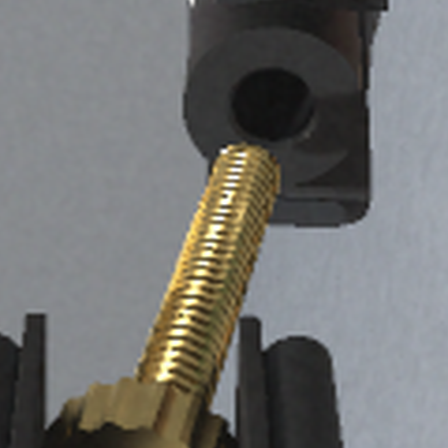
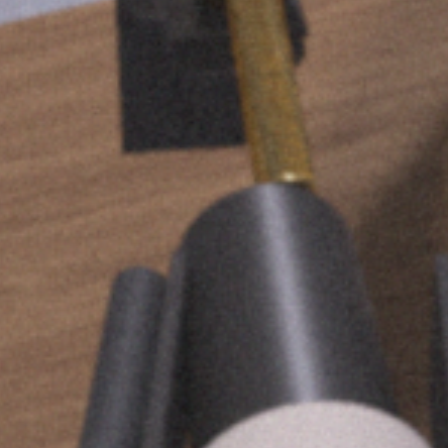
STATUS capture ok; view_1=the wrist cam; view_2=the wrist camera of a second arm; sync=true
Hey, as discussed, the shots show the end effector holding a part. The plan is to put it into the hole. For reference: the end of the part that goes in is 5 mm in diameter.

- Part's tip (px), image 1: (248, 171)
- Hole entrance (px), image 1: (272, 108)
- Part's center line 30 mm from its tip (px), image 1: (157, 436)
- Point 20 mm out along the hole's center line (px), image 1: (269, 262)
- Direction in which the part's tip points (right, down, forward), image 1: [0.21, -0.36, 0.91]
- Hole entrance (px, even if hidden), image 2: (265, 261)
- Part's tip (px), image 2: (288, 201)
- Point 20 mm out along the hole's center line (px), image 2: (241, 122)
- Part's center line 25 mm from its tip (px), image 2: (255, 13)
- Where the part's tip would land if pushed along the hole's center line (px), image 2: (296, 241)
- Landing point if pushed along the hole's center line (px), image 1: (250, 134)
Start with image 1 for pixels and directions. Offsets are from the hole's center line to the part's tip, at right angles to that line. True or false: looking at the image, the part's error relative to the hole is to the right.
False
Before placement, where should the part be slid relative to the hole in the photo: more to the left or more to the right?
It should be slid more to the right.
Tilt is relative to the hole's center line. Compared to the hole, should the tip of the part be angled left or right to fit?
Left.
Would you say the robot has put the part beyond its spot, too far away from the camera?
Yes
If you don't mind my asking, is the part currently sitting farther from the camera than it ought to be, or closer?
farther
